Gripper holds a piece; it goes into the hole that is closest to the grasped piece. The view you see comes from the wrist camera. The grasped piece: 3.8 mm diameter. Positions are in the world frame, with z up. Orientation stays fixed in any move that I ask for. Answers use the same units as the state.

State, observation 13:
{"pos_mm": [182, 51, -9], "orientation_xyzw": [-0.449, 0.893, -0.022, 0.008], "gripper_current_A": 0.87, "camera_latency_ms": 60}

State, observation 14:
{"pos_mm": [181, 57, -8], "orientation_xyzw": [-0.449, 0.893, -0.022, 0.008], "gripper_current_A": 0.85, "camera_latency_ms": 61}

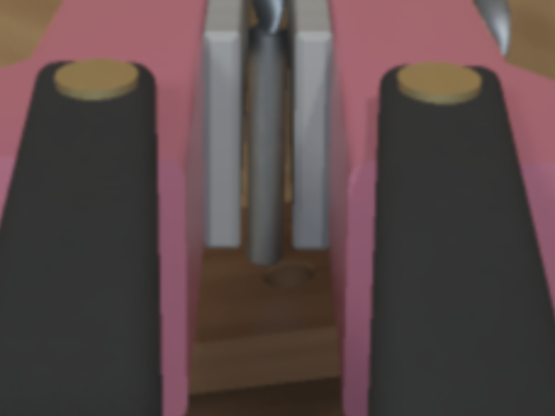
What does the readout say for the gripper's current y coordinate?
57

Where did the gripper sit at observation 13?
[182, 51, -9]
